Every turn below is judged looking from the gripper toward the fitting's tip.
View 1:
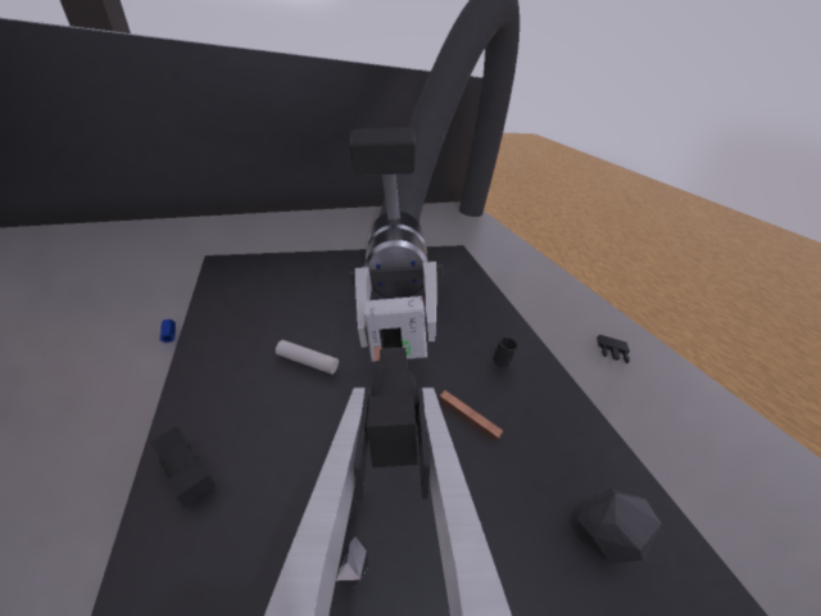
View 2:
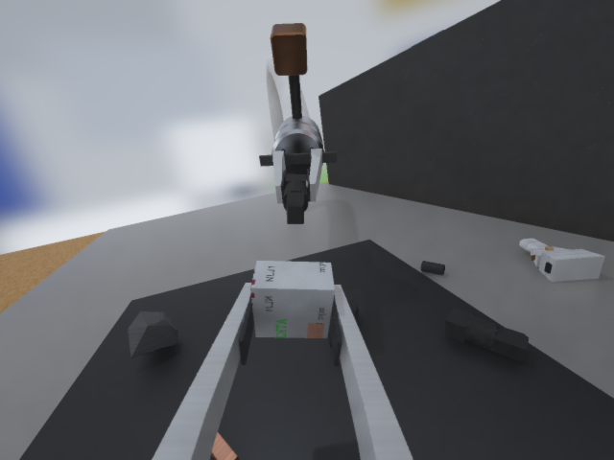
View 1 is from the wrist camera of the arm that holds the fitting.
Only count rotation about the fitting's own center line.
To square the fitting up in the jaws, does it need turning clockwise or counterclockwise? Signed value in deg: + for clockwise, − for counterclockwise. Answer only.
4
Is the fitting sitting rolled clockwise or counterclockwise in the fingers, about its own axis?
counterclockwise
